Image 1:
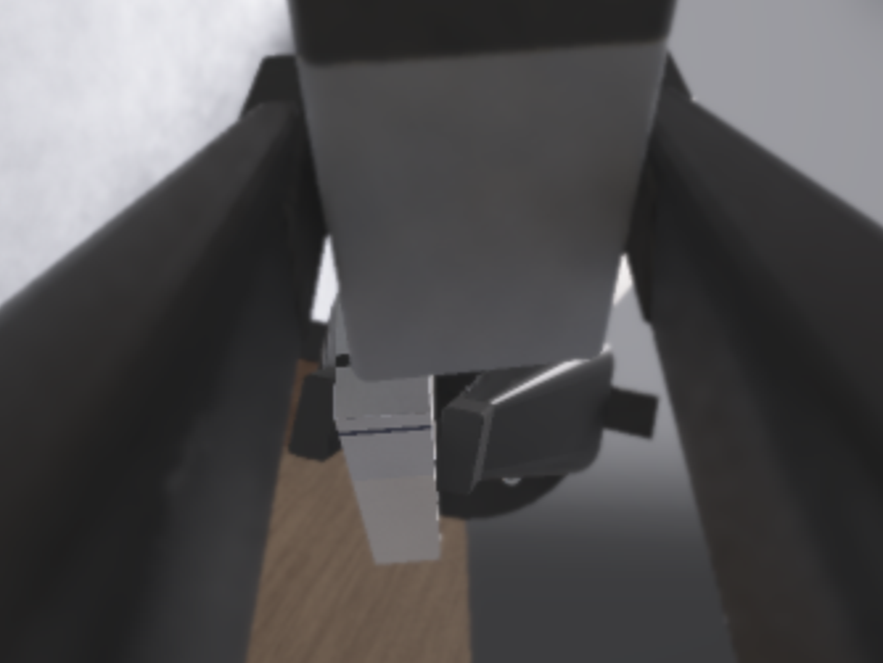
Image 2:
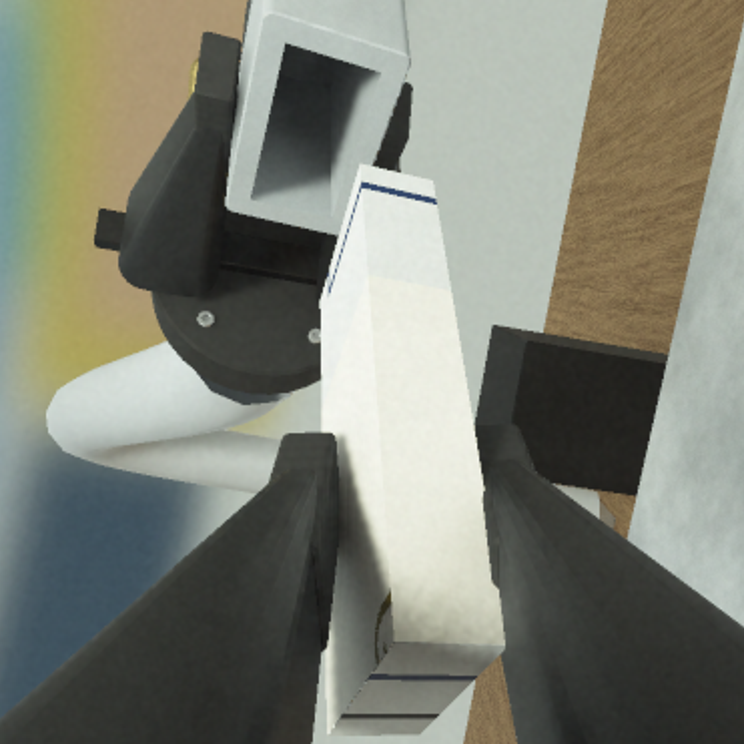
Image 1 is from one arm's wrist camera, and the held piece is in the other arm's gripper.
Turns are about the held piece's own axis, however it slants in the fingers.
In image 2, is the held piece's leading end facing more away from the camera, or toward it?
away

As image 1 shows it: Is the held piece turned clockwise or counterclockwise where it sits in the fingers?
counterclockwise
